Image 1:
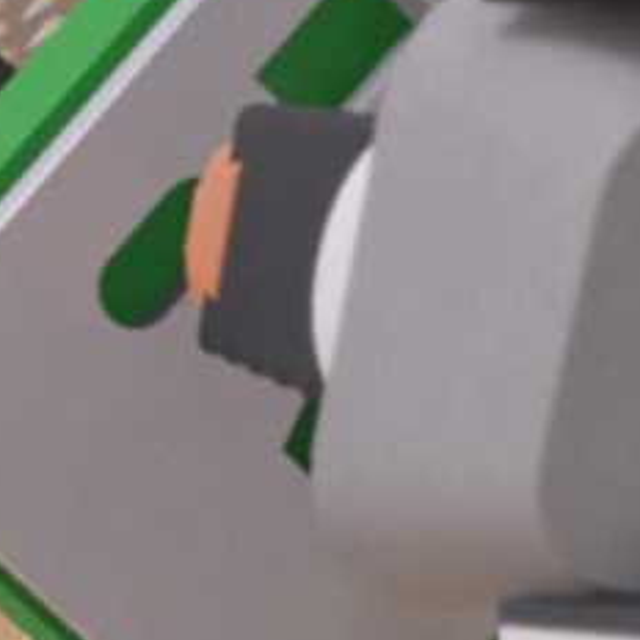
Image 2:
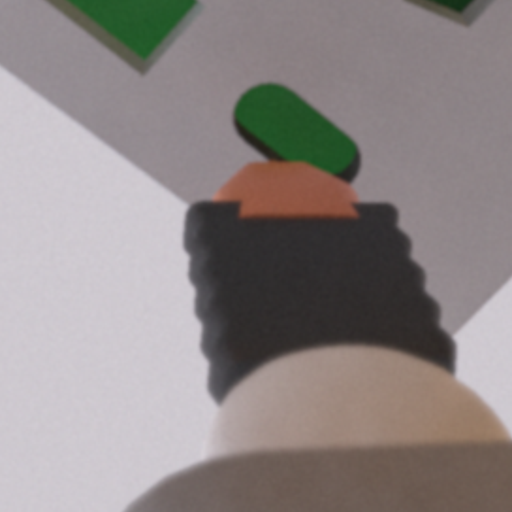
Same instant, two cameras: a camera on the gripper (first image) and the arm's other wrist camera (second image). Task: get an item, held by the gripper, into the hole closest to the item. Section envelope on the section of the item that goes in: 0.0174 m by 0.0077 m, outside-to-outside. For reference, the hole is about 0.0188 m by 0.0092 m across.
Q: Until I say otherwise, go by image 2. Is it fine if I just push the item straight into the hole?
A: Not yet. Tilt the item's tail end 5 degrees left and 6 degrees to the near side, pivoting on its leading end. Turn it 36 degrees clockwise, as seen from its tail end. Move the item 3.3 mm right. Then slide it straight in.
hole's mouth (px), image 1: (167, 253)
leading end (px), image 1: (211, 222)
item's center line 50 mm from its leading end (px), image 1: (424, 278)
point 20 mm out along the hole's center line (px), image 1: (249, 255)
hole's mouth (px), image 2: (297, 139)
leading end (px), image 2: (276, 177)
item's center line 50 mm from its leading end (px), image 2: (360, 453)
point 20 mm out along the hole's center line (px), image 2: (310, 207)
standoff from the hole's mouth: 11.1 mm
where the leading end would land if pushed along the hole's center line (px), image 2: (271, 141)
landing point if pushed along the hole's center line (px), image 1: (167, 222)
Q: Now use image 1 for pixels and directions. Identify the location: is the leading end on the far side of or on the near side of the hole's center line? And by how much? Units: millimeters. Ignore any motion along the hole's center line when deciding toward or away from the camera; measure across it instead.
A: near side, 0.2 mm
